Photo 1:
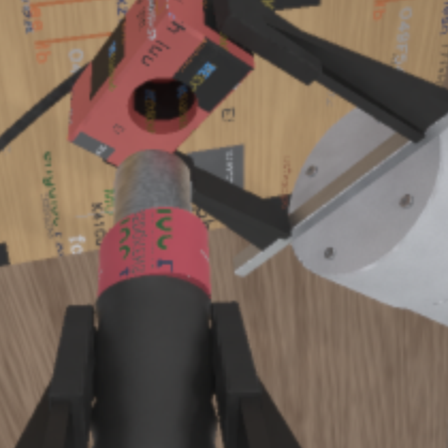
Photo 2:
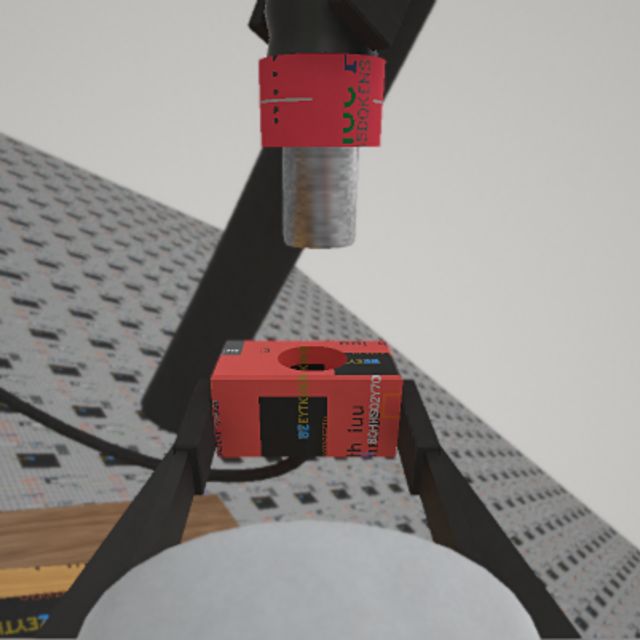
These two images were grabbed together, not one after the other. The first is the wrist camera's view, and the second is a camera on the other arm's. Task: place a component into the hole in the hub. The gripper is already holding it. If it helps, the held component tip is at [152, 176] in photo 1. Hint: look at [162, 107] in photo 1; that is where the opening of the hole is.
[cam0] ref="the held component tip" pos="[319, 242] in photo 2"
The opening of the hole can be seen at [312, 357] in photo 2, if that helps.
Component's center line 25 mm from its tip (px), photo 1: [152, 250]
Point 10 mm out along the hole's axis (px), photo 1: [162, 130]
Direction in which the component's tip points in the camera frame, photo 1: [0.01, -0.85, 0.53]
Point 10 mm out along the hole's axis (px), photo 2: [312, 325]
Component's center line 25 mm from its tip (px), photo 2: [320, 142]
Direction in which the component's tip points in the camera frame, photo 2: [0.00, 0.90, 0.44]
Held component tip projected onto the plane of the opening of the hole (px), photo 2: [318, 351]
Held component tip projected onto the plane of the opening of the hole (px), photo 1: [151, 94]
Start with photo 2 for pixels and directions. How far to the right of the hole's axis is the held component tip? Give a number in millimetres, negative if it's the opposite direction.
1.7
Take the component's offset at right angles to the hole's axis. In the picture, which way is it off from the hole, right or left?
right
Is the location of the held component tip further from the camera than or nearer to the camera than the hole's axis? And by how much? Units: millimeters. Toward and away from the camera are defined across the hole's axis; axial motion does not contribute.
5.2 mm further
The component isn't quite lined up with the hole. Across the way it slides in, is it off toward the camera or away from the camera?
away
